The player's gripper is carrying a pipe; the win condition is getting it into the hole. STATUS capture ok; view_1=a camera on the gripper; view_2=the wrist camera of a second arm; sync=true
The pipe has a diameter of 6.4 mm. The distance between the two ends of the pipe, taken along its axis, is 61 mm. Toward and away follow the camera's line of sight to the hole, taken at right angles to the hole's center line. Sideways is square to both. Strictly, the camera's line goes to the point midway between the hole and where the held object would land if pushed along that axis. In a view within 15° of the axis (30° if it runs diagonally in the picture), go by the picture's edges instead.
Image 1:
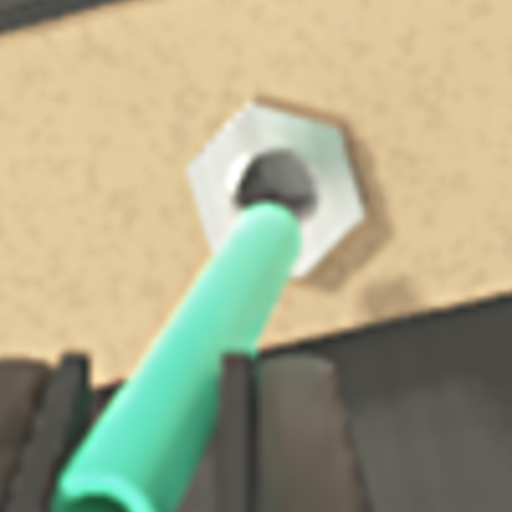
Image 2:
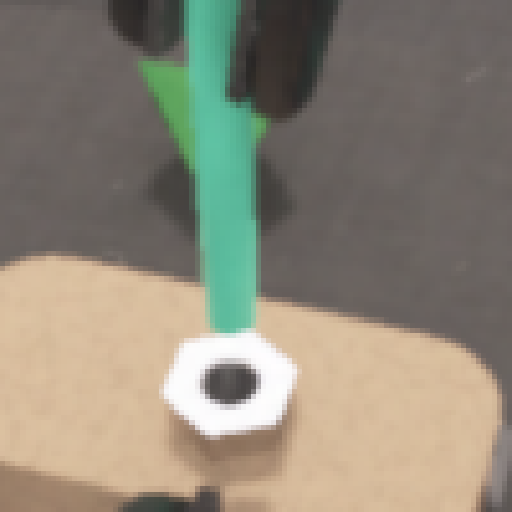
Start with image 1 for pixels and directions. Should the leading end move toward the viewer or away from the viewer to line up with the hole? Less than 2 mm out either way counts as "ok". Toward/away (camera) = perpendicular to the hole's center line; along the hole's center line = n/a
ok
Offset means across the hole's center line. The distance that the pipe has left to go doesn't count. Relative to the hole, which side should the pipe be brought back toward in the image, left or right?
Left
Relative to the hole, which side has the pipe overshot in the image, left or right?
Right
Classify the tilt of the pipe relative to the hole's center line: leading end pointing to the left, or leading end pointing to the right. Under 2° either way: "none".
none
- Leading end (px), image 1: x=268, y=240
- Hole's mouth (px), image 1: x=274, y=191
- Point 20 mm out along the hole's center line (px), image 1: x=240, y=245
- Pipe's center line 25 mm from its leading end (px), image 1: x=217, y=327
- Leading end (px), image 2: x=231, y=317
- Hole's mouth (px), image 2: x=229, y=381
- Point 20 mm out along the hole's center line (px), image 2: x=223, y=278
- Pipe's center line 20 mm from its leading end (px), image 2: x=226, y=201
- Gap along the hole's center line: 15 mm
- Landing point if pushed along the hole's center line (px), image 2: x=235, y=391
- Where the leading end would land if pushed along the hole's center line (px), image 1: x=290, y=201
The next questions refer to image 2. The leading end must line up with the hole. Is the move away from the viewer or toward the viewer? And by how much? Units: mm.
2 mm away
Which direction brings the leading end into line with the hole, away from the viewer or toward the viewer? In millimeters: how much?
2 mm away
